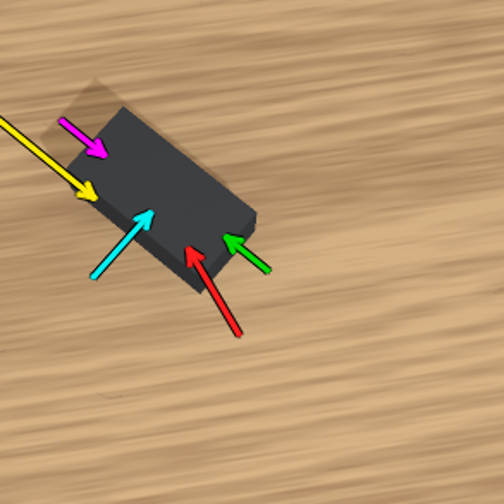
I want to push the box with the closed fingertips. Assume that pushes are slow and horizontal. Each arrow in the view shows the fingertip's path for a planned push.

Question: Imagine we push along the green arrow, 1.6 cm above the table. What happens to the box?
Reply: It slides along with almost no turn.
